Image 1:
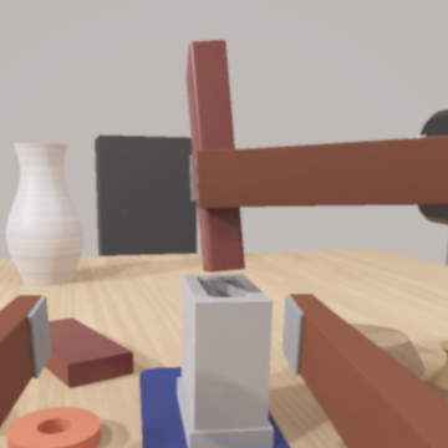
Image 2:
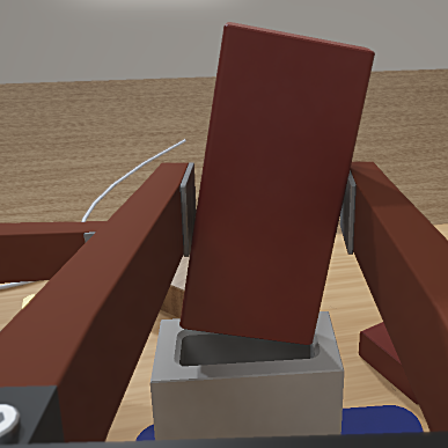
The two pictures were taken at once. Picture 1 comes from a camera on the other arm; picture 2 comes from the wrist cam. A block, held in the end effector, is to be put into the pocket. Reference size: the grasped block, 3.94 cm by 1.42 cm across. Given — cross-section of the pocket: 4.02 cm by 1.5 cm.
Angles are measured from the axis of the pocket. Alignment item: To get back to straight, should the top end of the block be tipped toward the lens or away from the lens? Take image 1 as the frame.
The top end should be tipped 9° toward the lens.

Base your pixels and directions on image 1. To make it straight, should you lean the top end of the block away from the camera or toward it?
toward

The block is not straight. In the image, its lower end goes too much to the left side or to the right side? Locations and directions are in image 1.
right

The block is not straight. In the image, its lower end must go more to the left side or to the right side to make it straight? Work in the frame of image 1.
left

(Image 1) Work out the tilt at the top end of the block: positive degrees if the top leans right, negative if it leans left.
-6°
